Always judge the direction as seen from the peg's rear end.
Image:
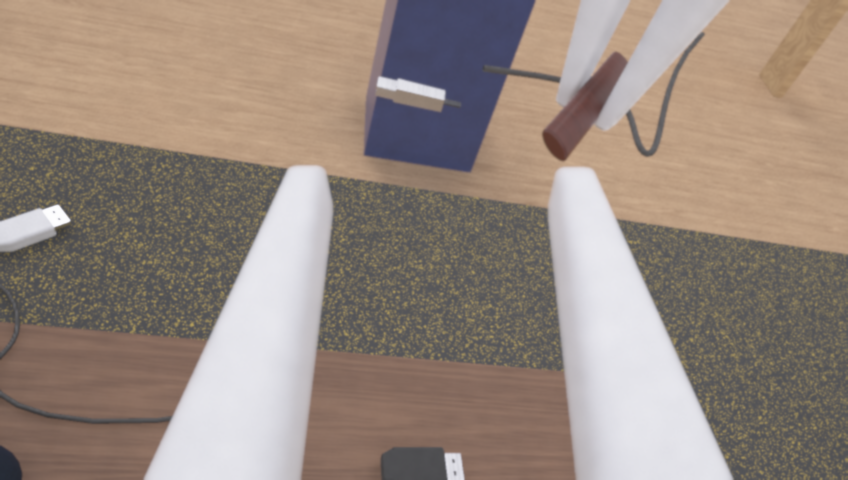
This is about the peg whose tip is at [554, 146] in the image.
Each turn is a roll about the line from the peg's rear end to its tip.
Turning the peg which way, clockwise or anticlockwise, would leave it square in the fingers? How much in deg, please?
Clockwise, 32.0 degrees
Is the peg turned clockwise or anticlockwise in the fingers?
Anticlockwise
